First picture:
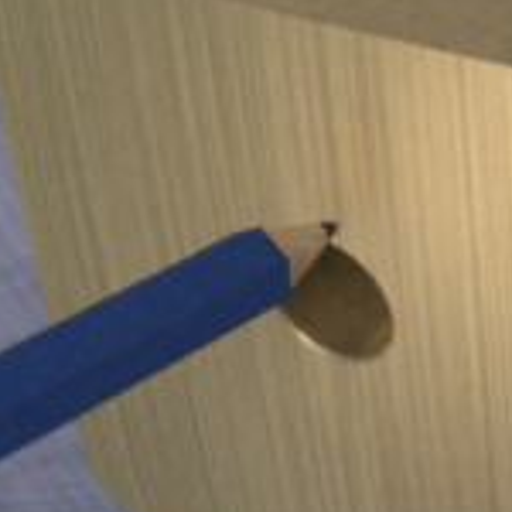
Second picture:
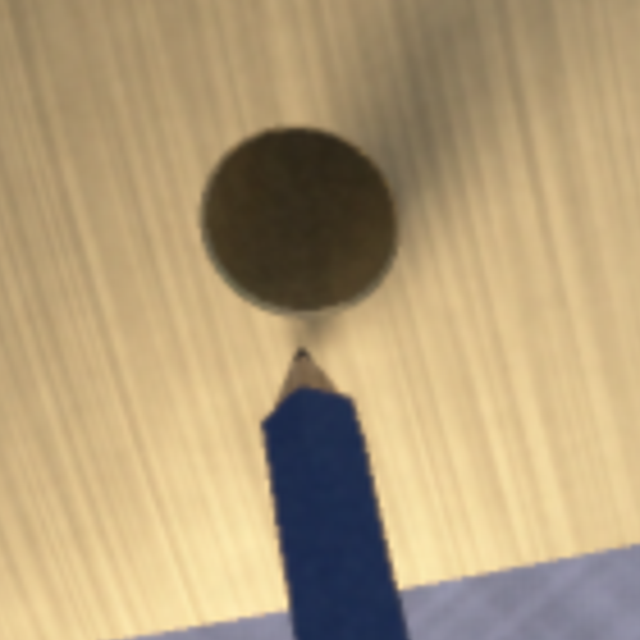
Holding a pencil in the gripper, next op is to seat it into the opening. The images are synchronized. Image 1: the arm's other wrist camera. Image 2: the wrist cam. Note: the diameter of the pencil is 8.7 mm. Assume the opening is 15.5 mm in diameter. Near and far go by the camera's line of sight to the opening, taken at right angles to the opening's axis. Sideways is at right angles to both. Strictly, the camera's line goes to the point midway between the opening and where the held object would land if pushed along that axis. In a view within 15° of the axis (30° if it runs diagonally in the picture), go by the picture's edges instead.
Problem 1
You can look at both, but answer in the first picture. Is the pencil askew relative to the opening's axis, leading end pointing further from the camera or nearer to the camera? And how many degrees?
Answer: further, 1 deg
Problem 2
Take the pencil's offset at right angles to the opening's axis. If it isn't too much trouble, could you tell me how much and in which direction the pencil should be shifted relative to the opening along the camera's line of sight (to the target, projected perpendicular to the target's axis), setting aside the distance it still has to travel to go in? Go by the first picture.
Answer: 9.9 mm away from the camera
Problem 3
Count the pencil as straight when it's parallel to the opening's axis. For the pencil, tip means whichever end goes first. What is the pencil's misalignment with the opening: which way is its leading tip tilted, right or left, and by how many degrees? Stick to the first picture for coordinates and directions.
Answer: Right, 12 degrees
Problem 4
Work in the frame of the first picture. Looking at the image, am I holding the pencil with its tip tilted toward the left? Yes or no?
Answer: No
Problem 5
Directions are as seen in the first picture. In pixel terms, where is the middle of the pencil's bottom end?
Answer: (335, 225)
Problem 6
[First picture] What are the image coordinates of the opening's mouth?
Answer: (327, 300)
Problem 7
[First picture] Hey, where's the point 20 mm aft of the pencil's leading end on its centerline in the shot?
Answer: (192, 302)
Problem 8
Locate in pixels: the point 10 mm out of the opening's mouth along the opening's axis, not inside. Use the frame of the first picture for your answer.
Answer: (274, 355)
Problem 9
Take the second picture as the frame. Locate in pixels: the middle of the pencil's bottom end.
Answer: (300, 352)
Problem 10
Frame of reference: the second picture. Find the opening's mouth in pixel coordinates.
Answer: (299, 224)
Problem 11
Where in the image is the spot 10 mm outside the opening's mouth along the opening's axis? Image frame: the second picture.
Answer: (286, 281)
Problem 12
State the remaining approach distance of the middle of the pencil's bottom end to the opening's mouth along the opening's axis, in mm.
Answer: 0.2 mm
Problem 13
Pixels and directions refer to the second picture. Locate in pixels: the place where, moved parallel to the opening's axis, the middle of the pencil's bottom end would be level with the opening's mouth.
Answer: (301, 351)
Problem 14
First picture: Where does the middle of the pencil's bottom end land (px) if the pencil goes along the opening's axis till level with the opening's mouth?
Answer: (337, 224)
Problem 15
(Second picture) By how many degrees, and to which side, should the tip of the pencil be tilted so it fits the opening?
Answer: 11° to the right
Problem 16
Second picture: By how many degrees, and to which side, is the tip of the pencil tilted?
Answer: 11° to the left
